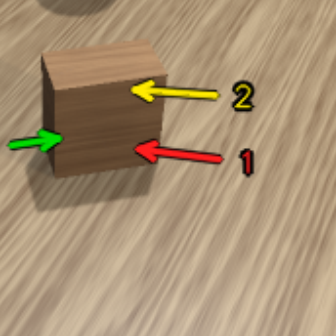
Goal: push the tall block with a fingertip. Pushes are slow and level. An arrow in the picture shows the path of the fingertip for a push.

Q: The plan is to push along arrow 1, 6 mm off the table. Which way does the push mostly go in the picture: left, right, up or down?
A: left

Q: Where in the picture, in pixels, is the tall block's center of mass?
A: (100, 109)

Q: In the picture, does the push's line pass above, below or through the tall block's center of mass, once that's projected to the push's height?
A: Through it

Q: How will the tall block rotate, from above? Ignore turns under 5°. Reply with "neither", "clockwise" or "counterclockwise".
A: neither
